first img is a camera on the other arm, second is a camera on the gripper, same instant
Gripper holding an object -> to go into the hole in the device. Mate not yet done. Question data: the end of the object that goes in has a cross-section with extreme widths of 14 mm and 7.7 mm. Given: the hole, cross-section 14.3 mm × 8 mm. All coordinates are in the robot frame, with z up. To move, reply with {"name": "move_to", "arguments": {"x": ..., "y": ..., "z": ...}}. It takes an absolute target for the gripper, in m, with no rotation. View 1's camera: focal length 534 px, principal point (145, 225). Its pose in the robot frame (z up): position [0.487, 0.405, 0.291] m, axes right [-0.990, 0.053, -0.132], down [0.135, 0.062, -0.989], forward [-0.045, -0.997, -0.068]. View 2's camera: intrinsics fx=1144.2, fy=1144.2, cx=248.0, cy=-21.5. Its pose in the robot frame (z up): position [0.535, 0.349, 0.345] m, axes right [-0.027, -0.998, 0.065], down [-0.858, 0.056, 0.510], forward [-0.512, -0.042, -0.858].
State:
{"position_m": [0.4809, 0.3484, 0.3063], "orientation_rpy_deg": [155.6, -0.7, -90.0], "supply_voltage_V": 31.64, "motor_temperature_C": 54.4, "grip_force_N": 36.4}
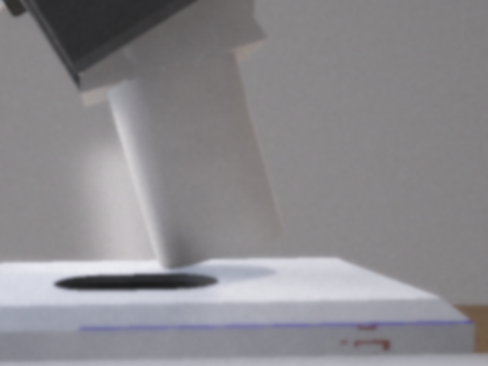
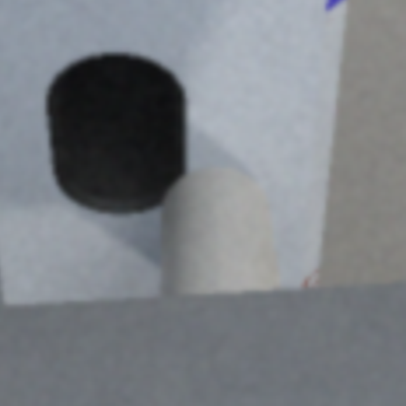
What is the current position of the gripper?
[0.4809, 0.3484, 0.3063]

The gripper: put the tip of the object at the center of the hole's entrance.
{"name": "move_to", "arguments": {"x": 0.4906, "y": 0.3548, "z": 0.3054}}

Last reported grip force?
36.4 N

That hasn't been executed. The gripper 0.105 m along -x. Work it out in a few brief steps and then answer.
Now at [0.4809, 0.3484, 0.3063]
Move by [-0.1050, 0.0000, 0.0000]
x: 0.4809 - 0.1050 = 0.3759
y: 0.3484 + 0.0000 = 0.3484
z: 0.3063 + 0.0000 = 0.3063
Final answer: {"name": "move_to", "arguments": {"x": 0.3759, "y": 0.3484, "z": 0.3063}}
